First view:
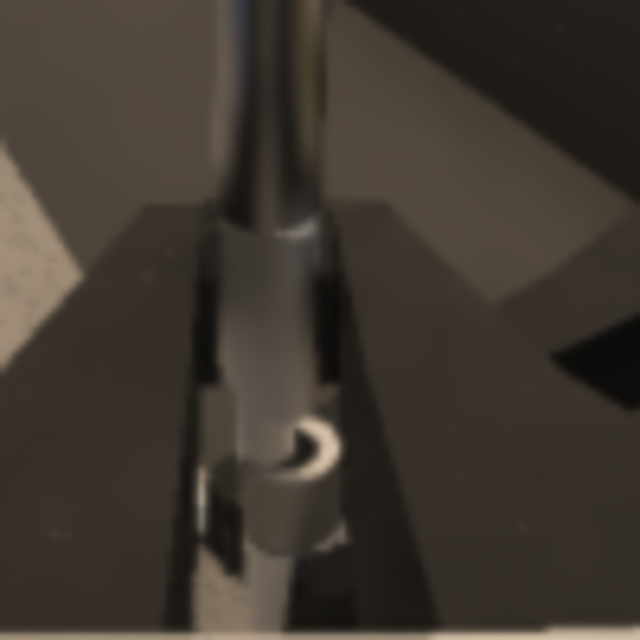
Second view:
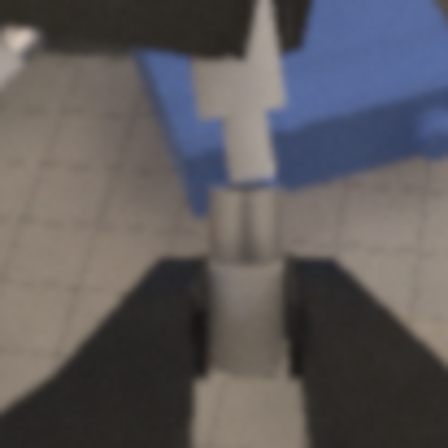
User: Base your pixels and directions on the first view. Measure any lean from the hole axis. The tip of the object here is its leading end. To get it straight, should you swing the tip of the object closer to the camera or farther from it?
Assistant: closer

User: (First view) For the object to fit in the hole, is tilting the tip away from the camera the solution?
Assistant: No

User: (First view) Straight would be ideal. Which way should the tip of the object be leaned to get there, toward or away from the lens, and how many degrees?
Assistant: Toward the lens, 9°

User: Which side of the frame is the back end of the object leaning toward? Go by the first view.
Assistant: Right

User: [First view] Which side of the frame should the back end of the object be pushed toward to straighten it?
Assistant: Left

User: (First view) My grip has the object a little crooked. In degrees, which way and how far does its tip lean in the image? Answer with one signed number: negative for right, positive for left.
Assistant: 3°

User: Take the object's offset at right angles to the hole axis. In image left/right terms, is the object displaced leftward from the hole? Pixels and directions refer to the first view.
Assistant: Yes
